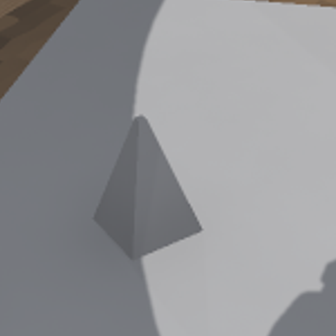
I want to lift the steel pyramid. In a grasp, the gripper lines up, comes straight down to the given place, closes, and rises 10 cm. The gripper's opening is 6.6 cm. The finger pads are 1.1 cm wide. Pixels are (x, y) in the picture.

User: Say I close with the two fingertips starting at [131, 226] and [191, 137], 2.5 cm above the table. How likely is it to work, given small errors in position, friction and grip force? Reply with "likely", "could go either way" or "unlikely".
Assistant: unlikely
